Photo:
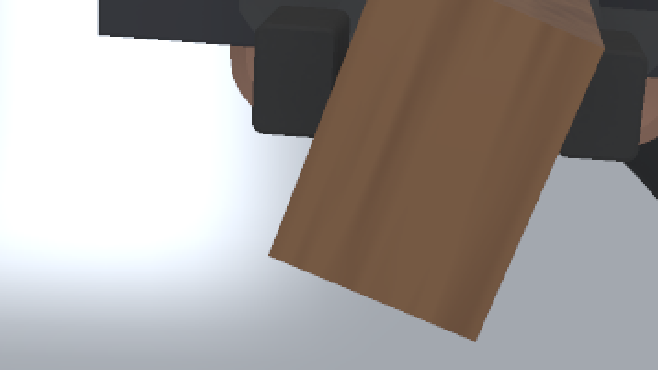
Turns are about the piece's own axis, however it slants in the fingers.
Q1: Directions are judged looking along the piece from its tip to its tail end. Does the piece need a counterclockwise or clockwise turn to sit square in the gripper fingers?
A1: counterclockwise
